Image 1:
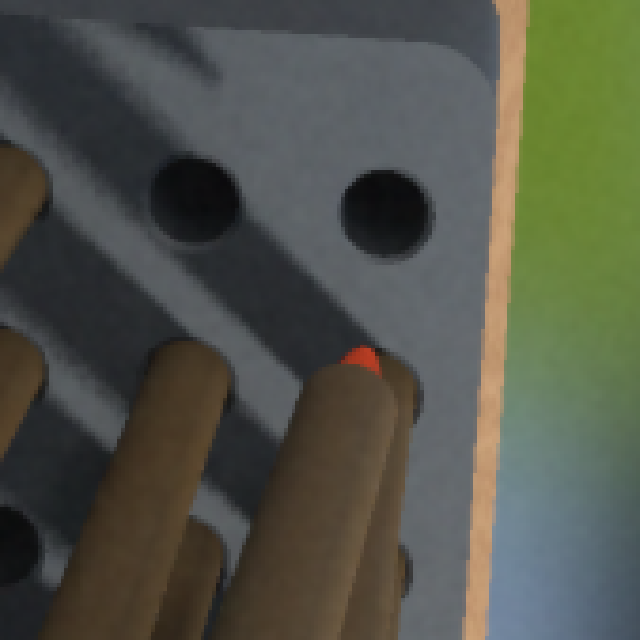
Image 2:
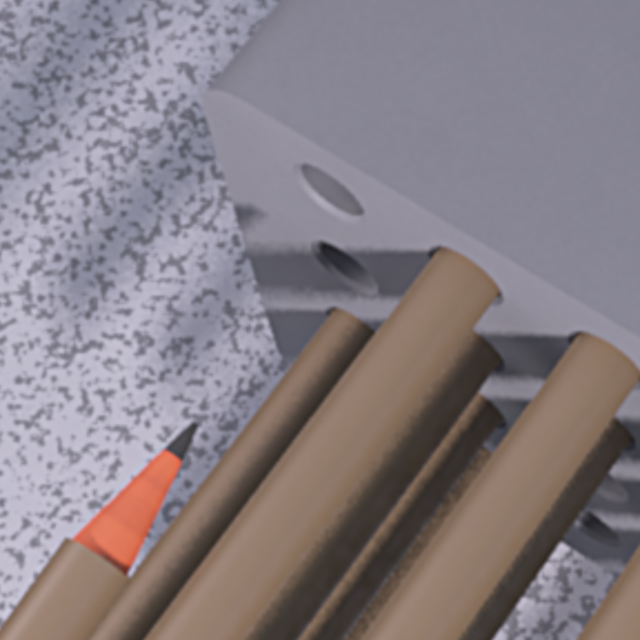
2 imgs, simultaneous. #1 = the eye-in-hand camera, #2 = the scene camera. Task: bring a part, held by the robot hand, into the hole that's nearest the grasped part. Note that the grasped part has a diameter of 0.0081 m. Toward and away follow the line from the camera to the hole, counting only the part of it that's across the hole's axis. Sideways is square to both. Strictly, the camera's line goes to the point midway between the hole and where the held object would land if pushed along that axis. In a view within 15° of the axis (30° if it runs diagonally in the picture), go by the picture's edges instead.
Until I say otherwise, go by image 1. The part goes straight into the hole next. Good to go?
No. Swing the part's rear end 3° to the right, pivoting on its leading end. Move the part 4.1 mm toward the top of the picture. Then push it straight in.
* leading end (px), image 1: (367, 345)
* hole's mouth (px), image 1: (383, 215)
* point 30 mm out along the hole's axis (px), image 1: (367, 299)
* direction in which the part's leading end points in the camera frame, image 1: [0.05, -0.32, 0.95]
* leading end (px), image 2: (196, 423)
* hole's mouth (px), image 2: (329, 193)
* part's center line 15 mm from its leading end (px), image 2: (112, 539)
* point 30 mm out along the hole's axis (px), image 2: (164, 404)
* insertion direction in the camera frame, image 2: [0.55, -0.79, 0.27]
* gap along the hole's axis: 29.8 mm
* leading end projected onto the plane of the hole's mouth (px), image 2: (359, 211)
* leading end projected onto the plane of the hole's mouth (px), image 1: (382, 257)
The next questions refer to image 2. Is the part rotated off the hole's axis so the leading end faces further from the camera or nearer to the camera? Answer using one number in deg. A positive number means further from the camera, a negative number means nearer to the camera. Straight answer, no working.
-2
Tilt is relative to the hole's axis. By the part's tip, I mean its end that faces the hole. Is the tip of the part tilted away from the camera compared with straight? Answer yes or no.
no
